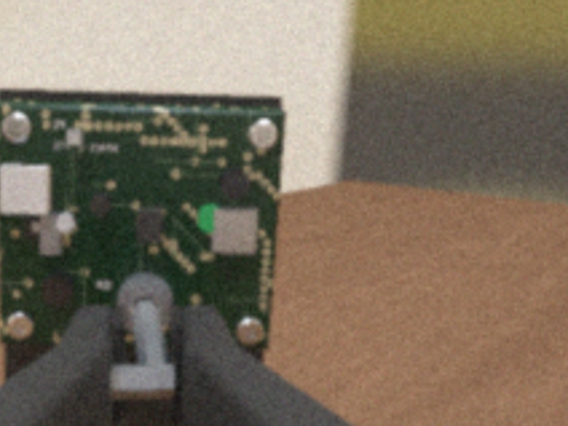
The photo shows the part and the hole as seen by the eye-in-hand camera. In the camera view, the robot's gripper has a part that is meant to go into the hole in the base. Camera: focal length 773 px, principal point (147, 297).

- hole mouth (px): (145, 308)
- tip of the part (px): (145, 311)
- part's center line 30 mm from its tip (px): (154, 368)
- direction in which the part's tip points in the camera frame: [-0.06, -0.37, 0.93]
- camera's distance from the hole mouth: 18.6 cm
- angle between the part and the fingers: 8°
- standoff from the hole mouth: 0.002 m
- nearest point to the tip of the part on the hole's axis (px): (145, 311)
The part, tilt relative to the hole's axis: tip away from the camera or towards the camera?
towards
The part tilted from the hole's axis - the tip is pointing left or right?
left
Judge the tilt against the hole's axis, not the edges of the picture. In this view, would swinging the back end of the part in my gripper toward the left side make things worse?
No
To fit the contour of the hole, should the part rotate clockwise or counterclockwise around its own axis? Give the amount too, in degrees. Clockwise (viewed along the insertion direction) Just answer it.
clockwise, 2°
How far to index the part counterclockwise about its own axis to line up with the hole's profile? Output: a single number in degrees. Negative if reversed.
-2
